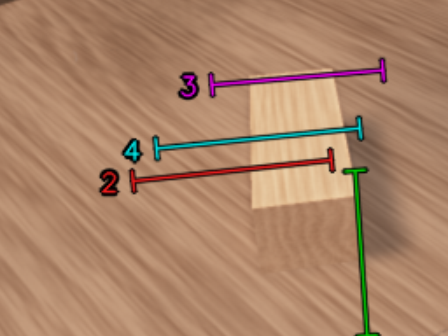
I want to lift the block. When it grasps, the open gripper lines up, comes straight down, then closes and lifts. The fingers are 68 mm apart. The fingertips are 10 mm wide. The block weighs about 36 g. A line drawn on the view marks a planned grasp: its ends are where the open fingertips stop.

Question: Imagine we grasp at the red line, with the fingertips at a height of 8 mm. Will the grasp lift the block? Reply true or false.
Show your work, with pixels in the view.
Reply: Open fingertips: [133, 181] and [331, 160]
Way in: a finger hits the block at [327, 111].
Answer: false
